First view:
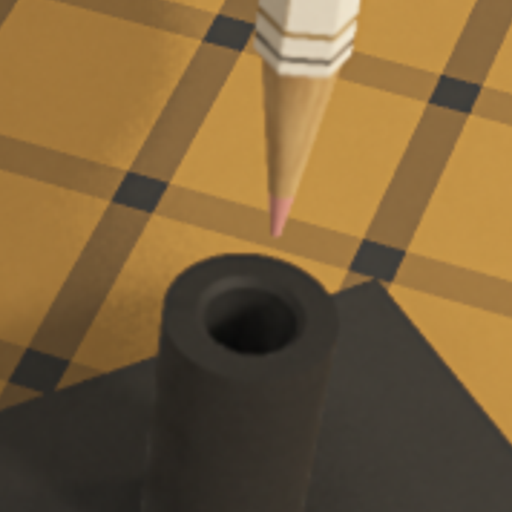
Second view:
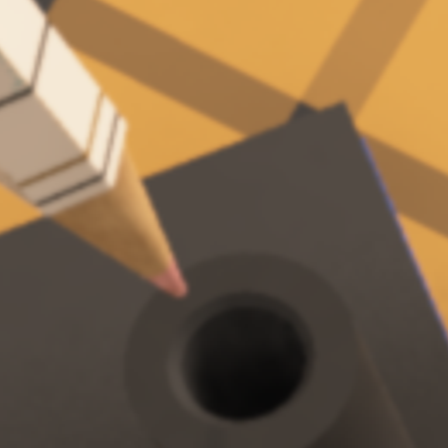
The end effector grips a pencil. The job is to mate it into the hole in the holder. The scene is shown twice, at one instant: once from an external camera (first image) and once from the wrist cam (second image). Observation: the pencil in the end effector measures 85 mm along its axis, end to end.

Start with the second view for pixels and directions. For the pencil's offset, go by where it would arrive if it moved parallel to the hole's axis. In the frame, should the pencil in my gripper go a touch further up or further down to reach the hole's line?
down
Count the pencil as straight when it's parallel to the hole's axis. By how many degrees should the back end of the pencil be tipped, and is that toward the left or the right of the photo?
5.1°, toward the right.
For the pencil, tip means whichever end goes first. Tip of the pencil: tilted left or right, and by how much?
Right by 5.1°
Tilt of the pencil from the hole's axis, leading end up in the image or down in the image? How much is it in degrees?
Down, 0.6 degrees
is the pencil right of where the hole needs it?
no
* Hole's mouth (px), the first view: [250, 315]
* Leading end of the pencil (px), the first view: [275, 233]
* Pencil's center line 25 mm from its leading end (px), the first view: [303, 43]
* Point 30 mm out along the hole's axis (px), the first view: [281, 112]
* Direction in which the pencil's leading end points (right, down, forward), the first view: [-0.10, 0.66, 0.74]
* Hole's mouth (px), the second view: [241, 359]
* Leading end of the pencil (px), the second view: [179, 291]
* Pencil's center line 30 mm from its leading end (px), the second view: [26, 111]
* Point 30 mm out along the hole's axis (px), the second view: [144, 206]
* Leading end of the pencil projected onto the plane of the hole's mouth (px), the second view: [209, 337]
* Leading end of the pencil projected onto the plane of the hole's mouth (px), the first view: [265, 297]
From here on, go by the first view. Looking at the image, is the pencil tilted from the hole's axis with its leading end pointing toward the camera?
Yes
